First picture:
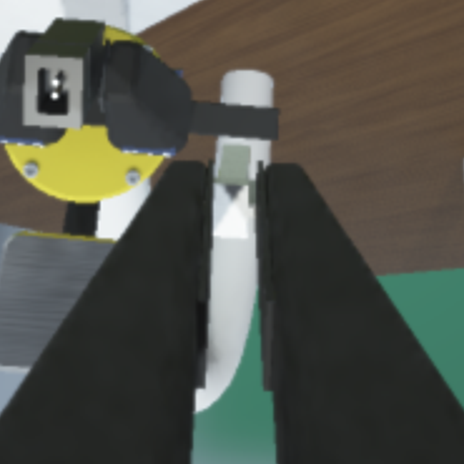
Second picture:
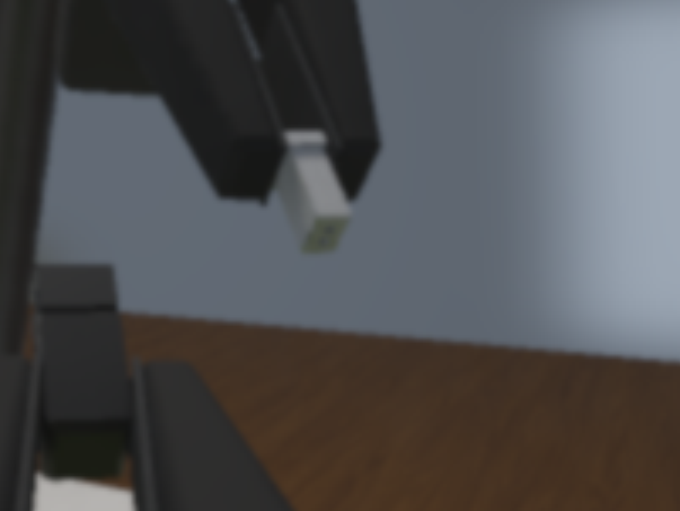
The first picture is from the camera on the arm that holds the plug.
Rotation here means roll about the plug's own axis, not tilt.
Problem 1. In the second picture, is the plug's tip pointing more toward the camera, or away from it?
Toward
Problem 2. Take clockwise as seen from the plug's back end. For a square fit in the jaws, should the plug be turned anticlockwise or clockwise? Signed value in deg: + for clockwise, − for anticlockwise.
0
